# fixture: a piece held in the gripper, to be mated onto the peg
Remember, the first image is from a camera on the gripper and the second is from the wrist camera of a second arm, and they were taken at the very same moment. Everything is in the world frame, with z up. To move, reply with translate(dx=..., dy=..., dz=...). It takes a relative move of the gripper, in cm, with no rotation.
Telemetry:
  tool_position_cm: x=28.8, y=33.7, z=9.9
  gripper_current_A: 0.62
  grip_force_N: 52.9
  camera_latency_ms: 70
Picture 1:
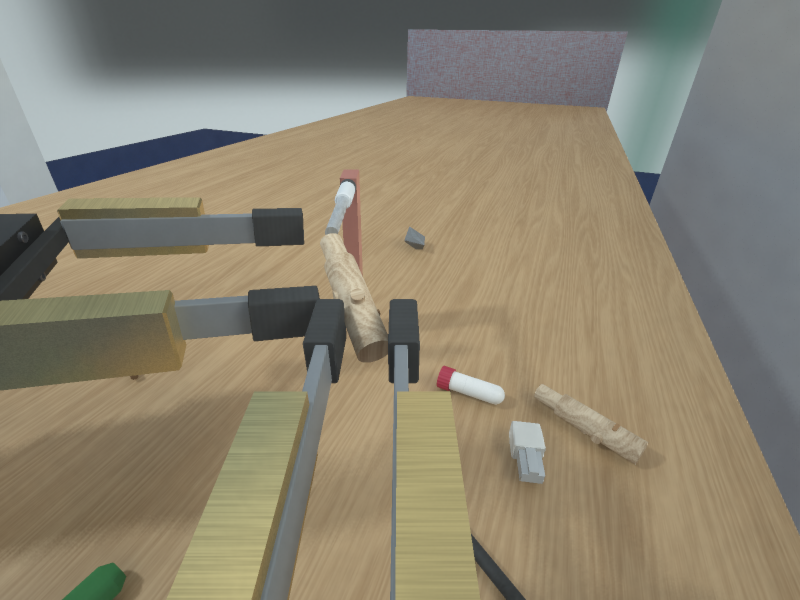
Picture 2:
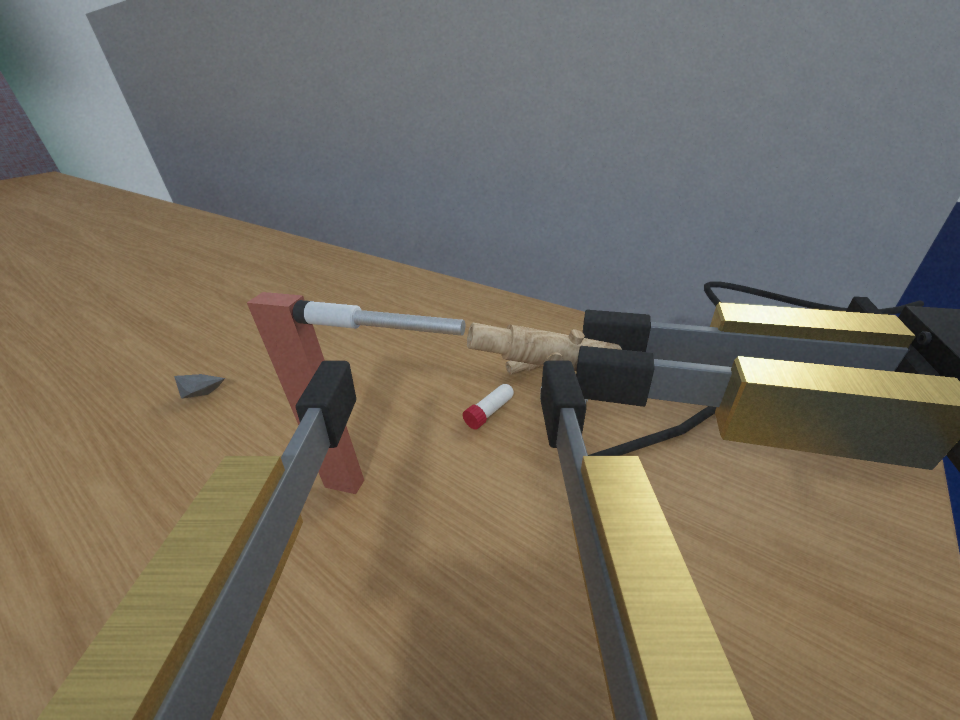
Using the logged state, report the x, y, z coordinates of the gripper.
x=28.8, y=33.7, z=9.9

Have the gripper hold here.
translate(dx=0.0, dy=0.0, dz=0.0)
